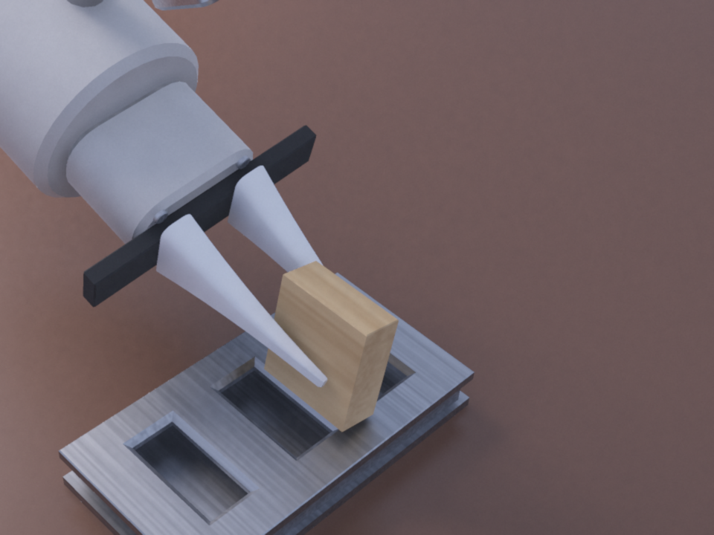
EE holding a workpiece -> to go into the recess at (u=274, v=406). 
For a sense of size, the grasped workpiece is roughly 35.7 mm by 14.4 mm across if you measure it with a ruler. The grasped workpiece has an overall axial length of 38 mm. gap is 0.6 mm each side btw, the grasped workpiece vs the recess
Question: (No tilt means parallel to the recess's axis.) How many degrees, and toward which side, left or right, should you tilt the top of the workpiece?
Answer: 8 degrees, left

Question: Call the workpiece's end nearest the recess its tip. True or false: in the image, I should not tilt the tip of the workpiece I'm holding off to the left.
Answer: True

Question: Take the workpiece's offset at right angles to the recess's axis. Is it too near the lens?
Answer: No

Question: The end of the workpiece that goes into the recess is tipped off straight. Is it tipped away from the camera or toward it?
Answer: toward

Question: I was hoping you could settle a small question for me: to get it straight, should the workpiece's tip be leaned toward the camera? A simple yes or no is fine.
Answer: No

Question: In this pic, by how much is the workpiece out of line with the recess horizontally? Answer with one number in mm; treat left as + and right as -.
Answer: -13.5 mm

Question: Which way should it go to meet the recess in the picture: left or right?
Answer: Left
